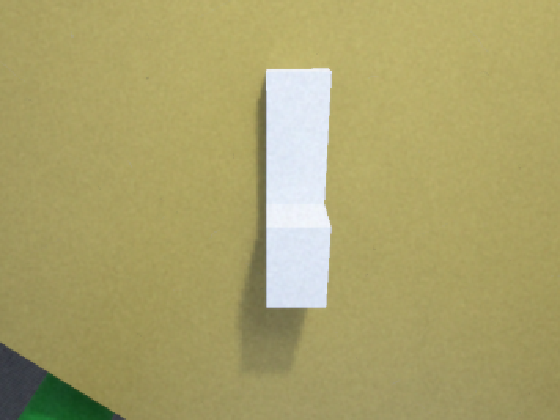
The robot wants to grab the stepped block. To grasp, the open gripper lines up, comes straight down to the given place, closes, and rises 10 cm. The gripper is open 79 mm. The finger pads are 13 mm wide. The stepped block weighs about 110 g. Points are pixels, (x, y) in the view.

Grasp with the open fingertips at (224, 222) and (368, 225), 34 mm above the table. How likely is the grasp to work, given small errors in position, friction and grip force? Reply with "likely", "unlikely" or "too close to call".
likely
